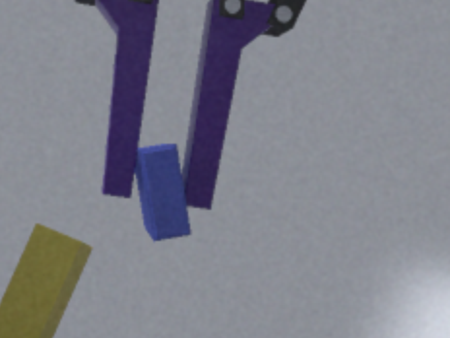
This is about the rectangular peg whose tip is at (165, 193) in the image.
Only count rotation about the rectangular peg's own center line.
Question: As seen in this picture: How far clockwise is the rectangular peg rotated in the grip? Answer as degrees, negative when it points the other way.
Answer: -18
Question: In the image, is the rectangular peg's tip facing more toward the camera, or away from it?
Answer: toward
